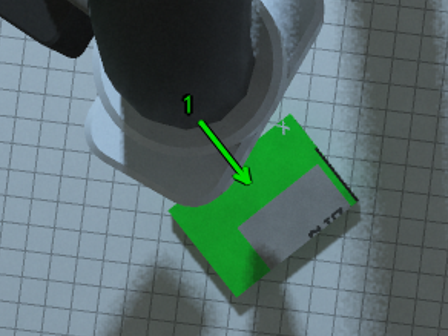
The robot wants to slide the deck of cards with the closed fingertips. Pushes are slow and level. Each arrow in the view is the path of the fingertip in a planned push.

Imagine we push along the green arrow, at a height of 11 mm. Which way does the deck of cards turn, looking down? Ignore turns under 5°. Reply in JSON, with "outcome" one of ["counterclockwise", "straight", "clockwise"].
{"outcome": "straight"}
